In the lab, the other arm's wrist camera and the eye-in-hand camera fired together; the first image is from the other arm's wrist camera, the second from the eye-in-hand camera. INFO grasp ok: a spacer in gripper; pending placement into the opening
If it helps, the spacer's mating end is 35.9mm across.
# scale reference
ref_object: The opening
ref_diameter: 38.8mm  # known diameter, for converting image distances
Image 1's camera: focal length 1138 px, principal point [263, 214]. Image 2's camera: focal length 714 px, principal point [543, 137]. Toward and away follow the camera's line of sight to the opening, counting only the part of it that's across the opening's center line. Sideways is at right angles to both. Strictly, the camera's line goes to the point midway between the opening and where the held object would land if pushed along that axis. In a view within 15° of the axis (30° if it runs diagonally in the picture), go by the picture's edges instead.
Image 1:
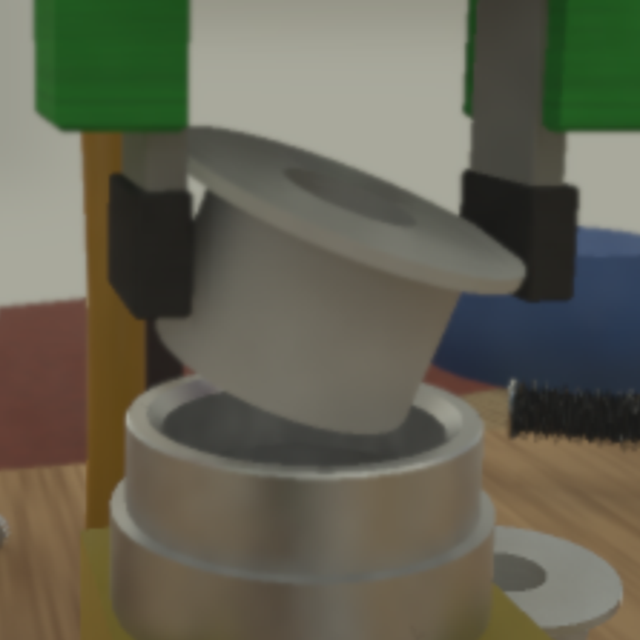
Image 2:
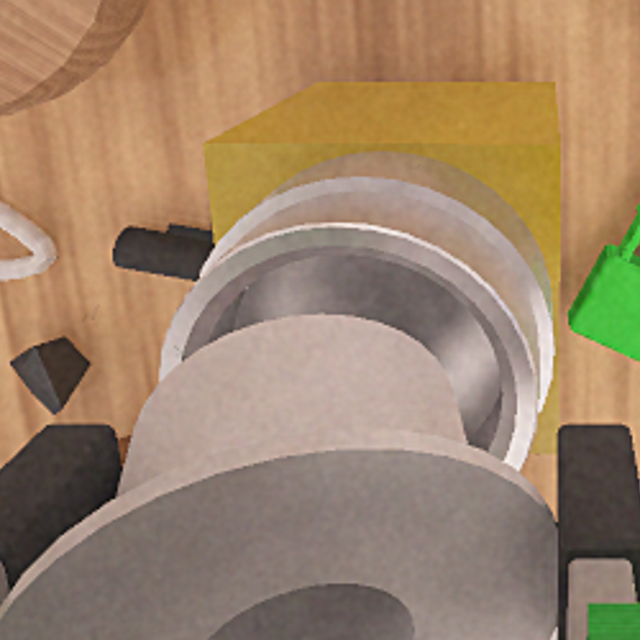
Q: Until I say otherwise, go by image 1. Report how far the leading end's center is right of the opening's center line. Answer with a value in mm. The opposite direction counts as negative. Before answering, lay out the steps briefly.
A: Leading end at [281, 363], opening at [304, 411]
Gap along the axis ≈ 7.0 mm
Pushed straight in, it lands at [280, 413]
Its miss has a component of 23.0 px left
Scale that way ≈ 7.36 px/mm
Offset = 23.0 / 7.36 = 3.1 mm
Answer: -3.1
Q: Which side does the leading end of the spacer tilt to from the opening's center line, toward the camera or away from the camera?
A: Away
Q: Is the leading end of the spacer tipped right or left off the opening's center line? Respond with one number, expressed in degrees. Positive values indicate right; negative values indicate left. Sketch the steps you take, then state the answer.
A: Leading end at [281, 363]
20 mm back along its center line: [336, 229]
If it were straight, that would be at [284, 216]
The difference has a component of 52.0 px right
At about 7.6 px/mm, that's 52.0 / 7.6 = 6.8 mm
Its back end leans asin(6.8 / 20) = 20° that way, so its leading end points left
Answer: -20
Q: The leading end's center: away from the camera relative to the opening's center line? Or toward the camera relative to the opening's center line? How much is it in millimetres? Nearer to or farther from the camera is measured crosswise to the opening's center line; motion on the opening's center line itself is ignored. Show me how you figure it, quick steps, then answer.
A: Image 1: leading end at [281, 363], opening at [304, 411]
Image 2: leading end at [304, 439], opening at [348, 403]
Let g be the gap along the axis, d the offset away from image 1's camera, and s the offset to the right in image 1
s ≈ -3.1 mm
In image 1 it looks 6.4 mm out along the axis: 0.95 g + 0.3 d = 6.4
In image 2 it looks 5.4 mm out along the axis: 0.6 g - 0.79 d - 0.1 s = 5.4
Solving: g = 7.1 mm, d = -1.1 mm
Answer: Toward, 1.1 mm
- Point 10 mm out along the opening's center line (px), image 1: [305, 340]
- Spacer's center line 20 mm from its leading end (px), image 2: [306, 605]
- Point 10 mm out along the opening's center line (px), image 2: [325, 456]
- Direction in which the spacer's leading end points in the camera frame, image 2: [-0.30, -0.41, 0.86]
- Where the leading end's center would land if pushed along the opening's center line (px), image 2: [322, 403]
